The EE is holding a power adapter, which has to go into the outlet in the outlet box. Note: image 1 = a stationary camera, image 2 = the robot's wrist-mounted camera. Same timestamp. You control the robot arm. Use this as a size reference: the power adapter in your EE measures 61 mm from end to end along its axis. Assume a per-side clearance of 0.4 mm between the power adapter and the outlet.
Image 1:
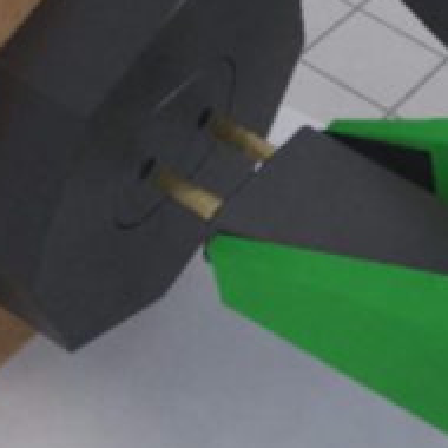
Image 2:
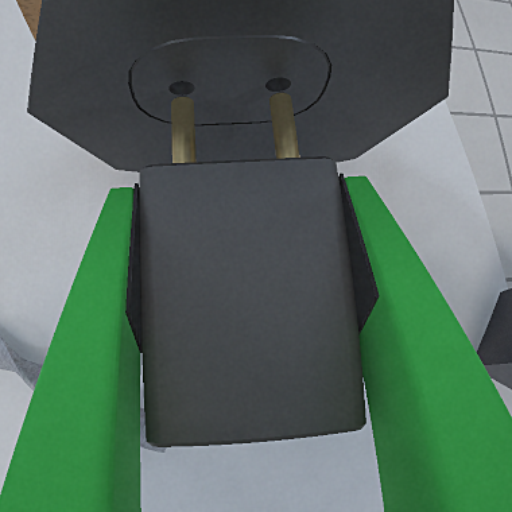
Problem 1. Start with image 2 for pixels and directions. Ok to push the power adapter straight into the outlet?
Yes. It's lined up and straight, so slide it straight in.
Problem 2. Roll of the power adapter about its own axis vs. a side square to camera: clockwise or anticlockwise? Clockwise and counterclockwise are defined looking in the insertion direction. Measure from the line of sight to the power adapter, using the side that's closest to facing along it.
clockwise
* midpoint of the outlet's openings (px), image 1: [176, 143]
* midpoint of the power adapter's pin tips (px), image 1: [188, 149]
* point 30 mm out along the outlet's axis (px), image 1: [303, 218]
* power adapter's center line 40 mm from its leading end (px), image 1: [361, 251]
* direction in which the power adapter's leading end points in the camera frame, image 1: [-0.82, -0.47, 0.33]
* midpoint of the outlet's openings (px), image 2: [230, 86]
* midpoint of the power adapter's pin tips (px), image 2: [231, 98]
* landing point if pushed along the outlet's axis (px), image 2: [230, 86]
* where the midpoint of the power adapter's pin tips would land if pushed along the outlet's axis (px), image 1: [176, 143]
